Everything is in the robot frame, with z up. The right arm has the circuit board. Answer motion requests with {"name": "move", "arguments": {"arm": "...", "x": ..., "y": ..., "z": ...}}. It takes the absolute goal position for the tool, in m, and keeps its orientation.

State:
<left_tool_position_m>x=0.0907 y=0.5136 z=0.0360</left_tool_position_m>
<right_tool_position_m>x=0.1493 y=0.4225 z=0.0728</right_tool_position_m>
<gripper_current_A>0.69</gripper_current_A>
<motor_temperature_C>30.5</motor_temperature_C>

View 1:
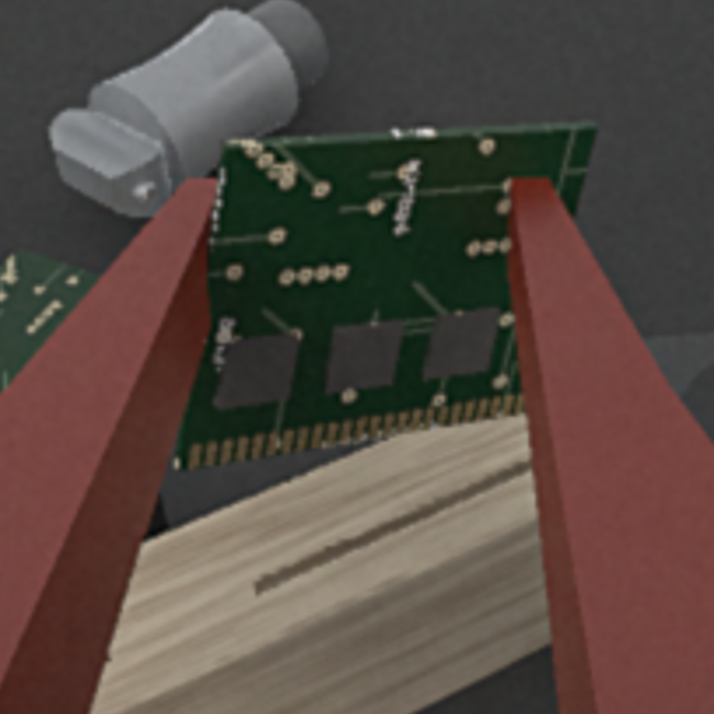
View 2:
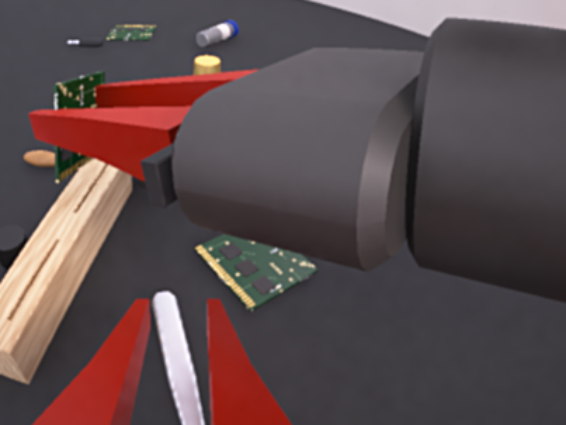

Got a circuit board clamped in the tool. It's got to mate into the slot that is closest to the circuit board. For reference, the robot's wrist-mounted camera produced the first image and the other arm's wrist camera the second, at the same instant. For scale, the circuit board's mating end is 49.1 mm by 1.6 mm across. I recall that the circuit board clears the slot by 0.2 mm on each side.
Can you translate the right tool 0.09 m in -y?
{"name": "move", "arguments": {"arm": "right", "x": 0.1493, "y": 0.3325, "z": 0.0728}}
